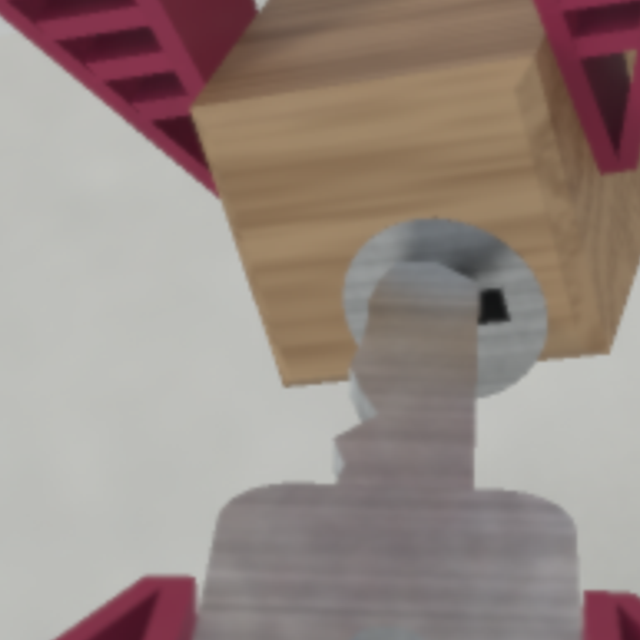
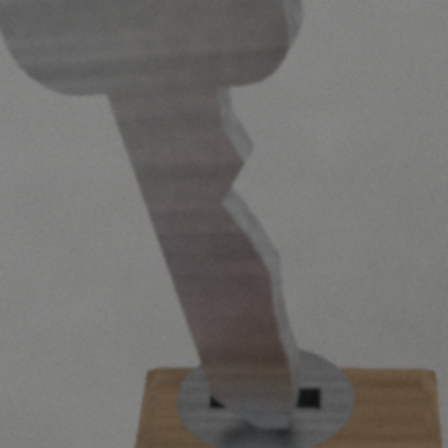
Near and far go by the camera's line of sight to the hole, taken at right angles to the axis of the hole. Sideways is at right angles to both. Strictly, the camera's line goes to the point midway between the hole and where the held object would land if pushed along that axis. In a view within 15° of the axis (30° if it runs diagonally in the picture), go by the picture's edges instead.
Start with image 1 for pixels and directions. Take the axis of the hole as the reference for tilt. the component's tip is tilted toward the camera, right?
no

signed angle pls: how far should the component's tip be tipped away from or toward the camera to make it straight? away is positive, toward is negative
-8.2°

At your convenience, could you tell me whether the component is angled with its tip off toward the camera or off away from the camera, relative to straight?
Away

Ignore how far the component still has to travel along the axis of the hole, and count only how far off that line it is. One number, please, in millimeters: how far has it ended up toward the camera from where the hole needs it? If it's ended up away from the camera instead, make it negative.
+1.9 mm

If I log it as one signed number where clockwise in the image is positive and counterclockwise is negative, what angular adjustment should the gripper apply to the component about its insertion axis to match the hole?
-15.8°

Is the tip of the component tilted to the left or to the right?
The tip is tilted to the left.

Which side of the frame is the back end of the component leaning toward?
Right

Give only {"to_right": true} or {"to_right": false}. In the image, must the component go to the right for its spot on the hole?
{"to_right": true}

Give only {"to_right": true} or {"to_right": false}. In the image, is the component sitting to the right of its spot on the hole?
{"to_right": false}
